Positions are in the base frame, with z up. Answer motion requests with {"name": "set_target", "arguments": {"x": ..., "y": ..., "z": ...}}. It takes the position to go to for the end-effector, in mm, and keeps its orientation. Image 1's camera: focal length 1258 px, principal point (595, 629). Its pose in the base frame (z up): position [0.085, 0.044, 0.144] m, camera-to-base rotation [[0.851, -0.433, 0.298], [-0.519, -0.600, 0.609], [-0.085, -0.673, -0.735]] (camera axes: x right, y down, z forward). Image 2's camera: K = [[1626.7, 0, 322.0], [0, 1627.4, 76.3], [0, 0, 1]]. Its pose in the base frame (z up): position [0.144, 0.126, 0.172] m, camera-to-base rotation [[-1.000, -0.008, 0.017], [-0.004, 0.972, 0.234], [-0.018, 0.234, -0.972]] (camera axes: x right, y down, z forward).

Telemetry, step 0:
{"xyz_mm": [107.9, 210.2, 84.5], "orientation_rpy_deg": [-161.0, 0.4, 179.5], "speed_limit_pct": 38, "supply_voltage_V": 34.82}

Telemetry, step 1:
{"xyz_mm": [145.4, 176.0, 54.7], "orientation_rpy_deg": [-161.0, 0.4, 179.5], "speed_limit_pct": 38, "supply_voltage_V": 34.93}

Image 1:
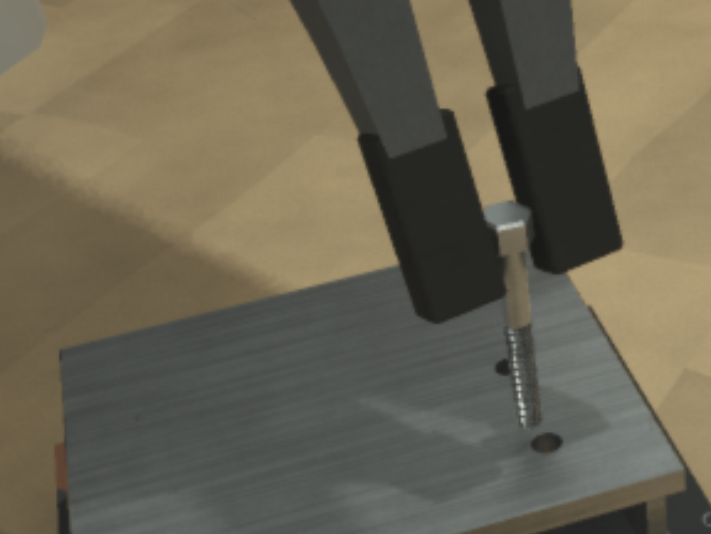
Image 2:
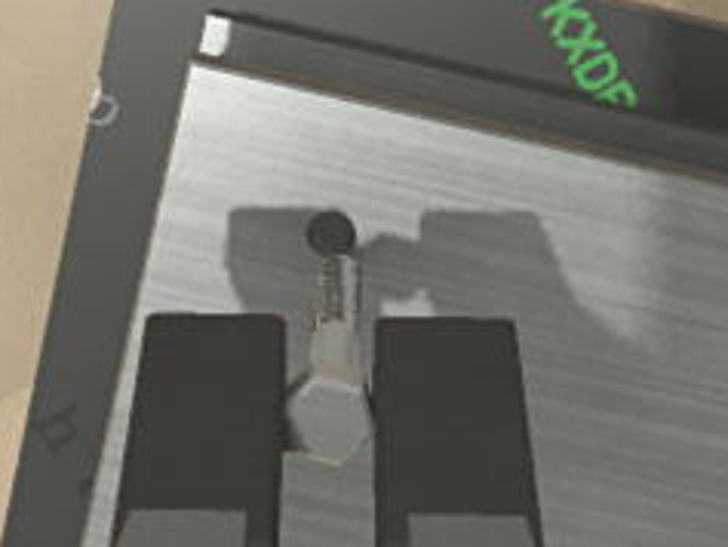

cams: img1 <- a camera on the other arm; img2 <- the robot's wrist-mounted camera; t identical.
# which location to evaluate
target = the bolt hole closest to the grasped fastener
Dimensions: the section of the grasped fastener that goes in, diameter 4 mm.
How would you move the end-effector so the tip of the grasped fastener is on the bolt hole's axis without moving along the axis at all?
{"name": "set_target", "arguments": {"x": 146.3, "y": 173.0, "z": 54.7}}
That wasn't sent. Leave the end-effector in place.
{"name": "set_target", "arguments": {"x": 145.4, "y": 176.0, "z": 54.7}}
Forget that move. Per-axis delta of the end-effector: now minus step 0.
[37.5, -34.2, -29.8]
